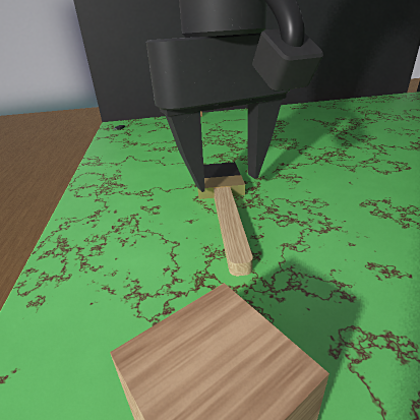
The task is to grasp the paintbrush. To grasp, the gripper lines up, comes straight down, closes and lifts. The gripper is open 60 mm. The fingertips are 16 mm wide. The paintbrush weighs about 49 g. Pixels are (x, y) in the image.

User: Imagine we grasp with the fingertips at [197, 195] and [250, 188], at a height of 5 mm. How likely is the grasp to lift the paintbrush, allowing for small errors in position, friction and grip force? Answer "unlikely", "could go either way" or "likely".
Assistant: could go either way
